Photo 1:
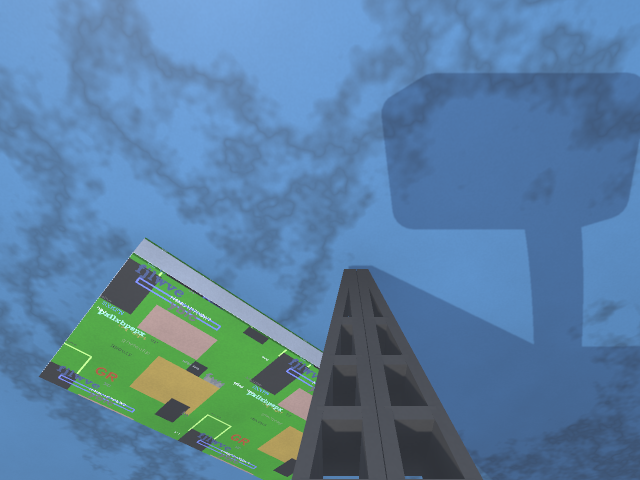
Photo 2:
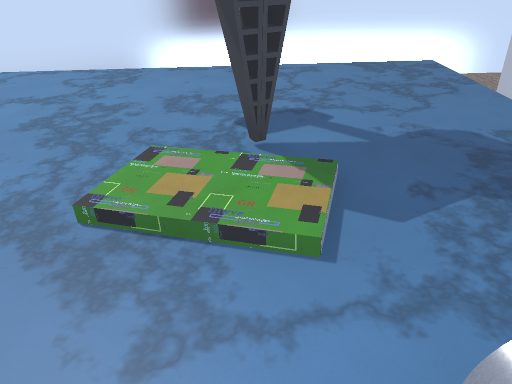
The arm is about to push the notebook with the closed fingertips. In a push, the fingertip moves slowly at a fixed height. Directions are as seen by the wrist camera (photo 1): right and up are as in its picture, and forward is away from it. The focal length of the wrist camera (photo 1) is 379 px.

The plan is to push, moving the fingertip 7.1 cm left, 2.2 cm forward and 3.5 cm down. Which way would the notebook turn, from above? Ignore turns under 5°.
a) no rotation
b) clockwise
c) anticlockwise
c

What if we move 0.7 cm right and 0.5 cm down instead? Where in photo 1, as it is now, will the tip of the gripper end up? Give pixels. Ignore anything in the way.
[375, 294]

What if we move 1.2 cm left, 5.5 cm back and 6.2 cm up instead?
[324, 19]
